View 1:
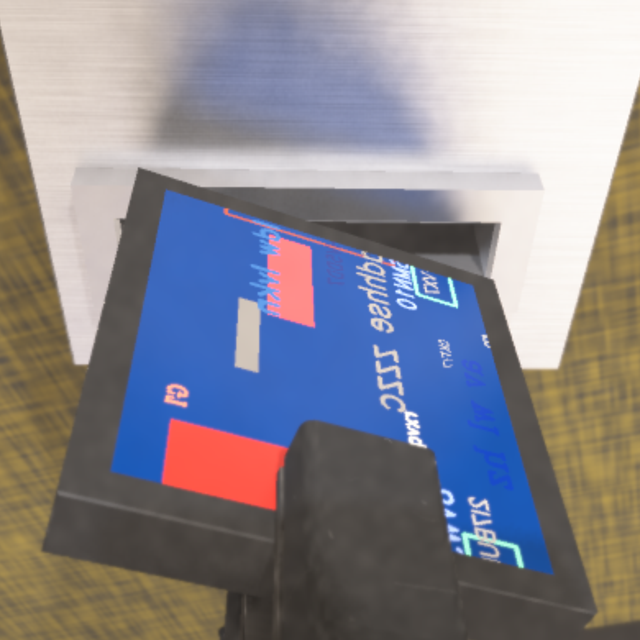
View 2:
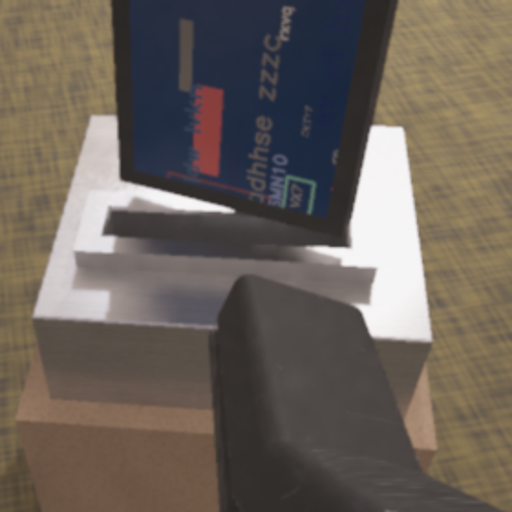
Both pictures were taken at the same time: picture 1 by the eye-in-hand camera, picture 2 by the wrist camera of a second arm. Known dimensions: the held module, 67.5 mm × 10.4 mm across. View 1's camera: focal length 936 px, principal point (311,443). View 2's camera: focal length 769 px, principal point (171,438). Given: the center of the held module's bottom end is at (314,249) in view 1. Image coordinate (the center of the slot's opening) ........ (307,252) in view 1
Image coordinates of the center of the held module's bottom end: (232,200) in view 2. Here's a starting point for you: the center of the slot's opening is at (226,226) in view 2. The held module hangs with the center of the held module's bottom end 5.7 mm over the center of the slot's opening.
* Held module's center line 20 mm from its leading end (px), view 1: (318,311)
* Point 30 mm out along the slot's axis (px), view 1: (308,358)
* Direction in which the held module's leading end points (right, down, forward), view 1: [-0.02, -0.67, 0.74]
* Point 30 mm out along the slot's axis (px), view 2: (231,131)
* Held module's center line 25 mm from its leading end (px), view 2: (239,114)
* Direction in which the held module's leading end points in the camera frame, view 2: [-0.01, 0.66, 0.75]
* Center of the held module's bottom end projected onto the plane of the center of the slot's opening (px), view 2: (231,216)
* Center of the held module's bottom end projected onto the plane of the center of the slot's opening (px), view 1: (314,231)

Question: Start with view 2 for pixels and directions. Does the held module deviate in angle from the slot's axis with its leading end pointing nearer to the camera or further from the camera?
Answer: Nearer

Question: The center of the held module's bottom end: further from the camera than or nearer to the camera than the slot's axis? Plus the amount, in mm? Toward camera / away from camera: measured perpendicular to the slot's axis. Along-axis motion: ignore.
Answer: 4.6 mm further

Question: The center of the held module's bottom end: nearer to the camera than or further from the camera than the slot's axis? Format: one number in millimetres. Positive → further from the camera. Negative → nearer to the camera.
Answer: +4.6

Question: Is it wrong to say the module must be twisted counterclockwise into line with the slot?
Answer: No

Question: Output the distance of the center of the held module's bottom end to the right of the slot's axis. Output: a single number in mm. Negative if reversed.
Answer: +1.3

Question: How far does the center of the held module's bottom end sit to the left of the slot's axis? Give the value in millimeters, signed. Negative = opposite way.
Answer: -1.3

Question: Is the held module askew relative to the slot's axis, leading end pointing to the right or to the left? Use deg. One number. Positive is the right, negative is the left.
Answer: -1.0
